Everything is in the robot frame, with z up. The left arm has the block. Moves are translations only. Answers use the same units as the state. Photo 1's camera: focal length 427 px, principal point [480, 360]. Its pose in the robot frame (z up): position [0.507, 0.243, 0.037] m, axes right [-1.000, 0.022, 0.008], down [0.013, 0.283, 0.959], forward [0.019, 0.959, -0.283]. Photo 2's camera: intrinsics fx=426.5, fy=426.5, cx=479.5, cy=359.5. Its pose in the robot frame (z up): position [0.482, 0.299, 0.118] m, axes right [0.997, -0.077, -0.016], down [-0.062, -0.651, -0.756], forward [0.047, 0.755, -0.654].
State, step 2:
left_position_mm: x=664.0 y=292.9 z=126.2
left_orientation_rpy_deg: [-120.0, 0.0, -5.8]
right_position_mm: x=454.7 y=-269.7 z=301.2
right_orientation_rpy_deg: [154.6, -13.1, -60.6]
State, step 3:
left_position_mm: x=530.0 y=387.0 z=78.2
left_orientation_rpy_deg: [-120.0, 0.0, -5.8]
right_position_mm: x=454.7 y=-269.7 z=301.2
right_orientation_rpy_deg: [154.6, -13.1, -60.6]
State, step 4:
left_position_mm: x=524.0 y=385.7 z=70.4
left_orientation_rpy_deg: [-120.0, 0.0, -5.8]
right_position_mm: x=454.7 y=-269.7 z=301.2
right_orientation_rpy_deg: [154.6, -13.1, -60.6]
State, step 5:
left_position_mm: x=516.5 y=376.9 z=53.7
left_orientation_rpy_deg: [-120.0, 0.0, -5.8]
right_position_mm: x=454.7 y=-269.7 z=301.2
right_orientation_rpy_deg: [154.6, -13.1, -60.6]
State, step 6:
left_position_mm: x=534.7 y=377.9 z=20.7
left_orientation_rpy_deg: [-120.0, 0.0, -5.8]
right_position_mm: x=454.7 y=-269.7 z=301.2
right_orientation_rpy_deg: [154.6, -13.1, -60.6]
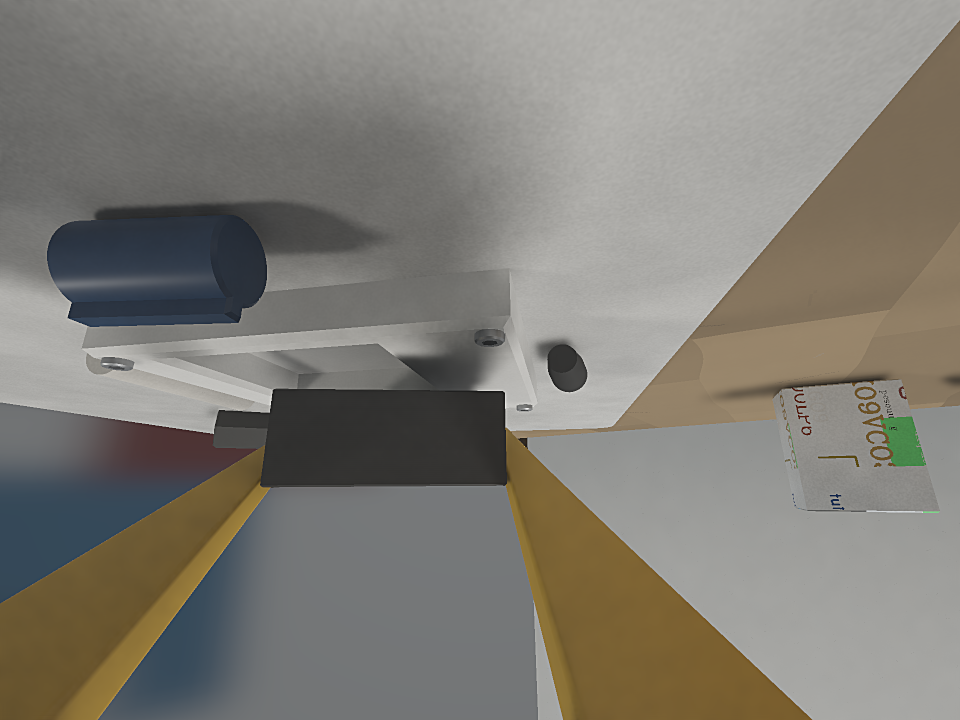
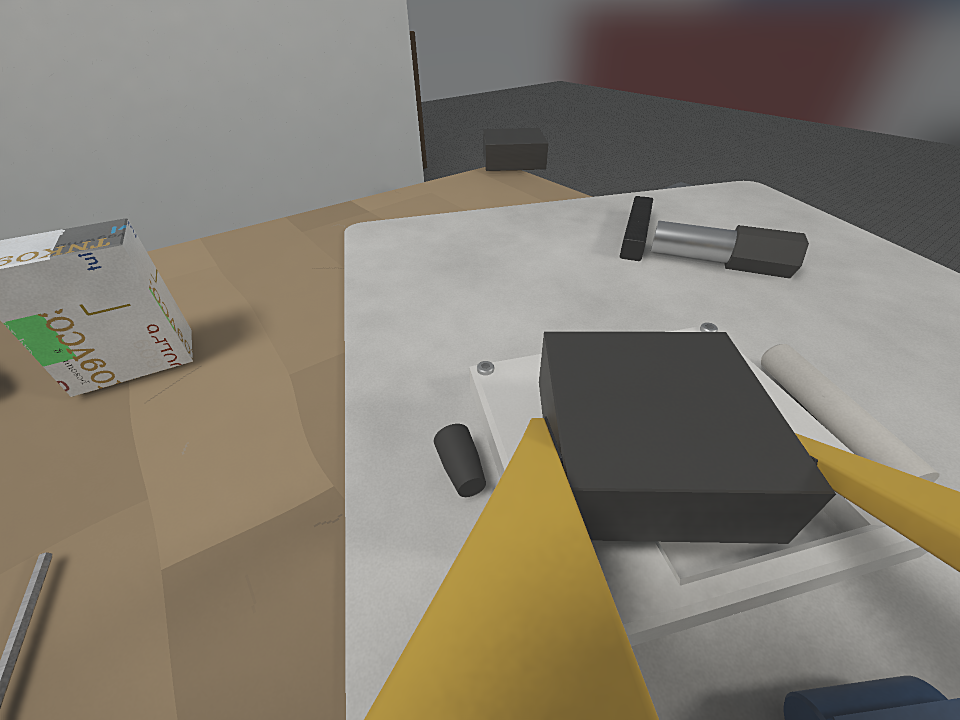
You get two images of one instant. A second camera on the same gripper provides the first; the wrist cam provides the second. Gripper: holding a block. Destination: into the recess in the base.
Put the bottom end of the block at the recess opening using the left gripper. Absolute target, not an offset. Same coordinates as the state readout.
x=560.8 y=380.3 z=10.8
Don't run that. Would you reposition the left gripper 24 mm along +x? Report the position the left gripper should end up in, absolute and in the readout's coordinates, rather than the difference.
x=558.7 y=377.9 z=20.7
